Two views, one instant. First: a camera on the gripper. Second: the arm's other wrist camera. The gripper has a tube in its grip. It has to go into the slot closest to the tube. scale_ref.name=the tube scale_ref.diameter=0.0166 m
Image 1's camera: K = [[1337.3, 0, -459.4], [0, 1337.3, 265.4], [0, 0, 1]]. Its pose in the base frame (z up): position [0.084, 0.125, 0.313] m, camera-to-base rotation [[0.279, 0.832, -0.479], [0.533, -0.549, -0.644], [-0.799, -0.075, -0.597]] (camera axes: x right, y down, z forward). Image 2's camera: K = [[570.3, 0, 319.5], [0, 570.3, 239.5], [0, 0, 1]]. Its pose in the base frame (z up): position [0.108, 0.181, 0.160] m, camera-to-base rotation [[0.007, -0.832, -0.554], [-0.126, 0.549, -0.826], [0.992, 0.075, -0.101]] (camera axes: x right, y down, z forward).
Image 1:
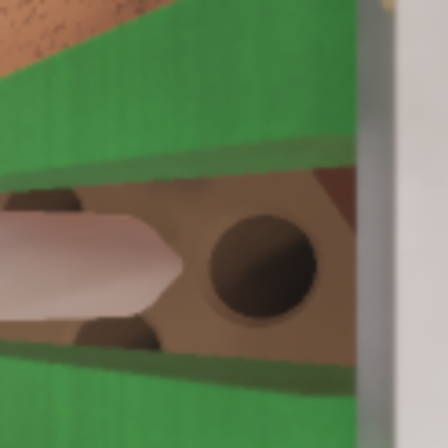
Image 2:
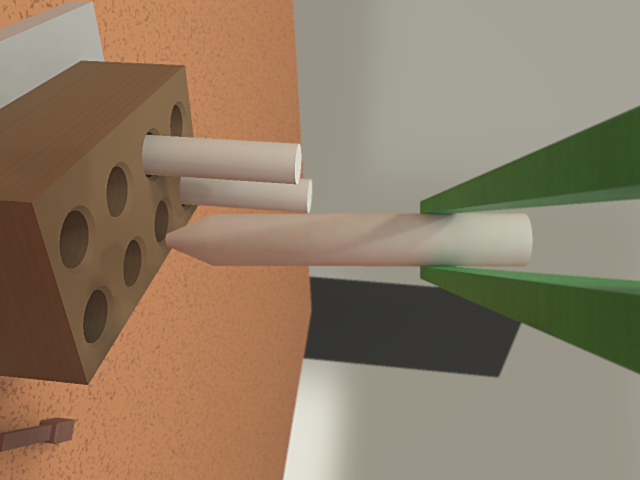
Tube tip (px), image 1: [171, 265]
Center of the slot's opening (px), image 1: [256, 266]
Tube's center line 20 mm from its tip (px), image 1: [100, 265]
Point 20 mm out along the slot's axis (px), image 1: [201, 257]
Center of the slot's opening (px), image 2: [78, 239]
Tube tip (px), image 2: [167, 239]
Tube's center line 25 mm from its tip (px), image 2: [245, 239]
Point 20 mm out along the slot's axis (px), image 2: [137, 244]
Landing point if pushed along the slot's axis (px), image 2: [79, 233]
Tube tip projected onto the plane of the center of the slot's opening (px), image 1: [256, 278]
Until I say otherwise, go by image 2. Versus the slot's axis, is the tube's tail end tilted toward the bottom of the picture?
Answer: No
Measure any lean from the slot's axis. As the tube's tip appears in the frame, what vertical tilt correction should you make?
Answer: Tip tilted up
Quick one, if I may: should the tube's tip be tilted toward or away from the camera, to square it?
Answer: Away
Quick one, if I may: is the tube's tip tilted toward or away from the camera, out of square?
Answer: Toward
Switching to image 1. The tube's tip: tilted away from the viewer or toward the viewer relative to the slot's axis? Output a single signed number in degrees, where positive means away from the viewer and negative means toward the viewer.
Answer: -2
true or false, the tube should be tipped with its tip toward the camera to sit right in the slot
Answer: false
